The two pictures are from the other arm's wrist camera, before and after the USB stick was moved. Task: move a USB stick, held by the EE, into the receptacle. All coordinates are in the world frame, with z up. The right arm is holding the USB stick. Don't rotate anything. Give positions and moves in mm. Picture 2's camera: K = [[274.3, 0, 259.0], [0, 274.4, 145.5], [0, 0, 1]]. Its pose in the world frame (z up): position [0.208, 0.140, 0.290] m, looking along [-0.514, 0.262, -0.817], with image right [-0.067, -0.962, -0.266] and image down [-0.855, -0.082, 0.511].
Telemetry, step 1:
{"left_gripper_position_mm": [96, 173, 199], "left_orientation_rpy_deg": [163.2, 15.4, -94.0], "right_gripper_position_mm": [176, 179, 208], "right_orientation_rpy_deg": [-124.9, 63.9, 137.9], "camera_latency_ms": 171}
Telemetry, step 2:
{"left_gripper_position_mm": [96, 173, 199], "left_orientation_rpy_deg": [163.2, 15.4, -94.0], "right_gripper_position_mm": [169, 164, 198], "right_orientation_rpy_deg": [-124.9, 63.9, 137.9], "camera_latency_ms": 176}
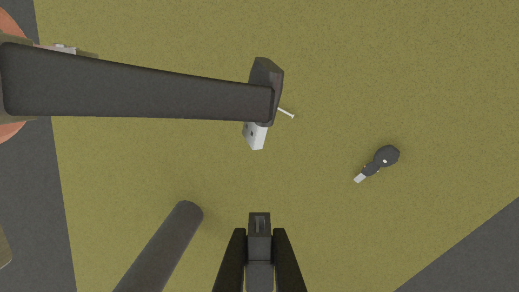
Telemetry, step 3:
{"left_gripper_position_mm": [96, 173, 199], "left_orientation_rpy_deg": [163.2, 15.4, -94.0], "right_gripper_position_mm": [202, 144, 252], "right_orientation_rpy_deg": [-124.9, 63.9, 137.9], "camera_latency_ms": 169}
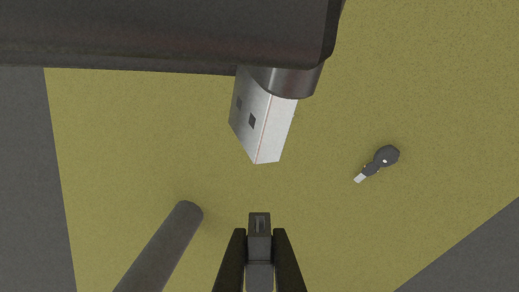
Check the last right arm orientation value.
[-124.9, 63.9, 137.9]

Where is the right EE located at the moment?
[202, 144, 252]
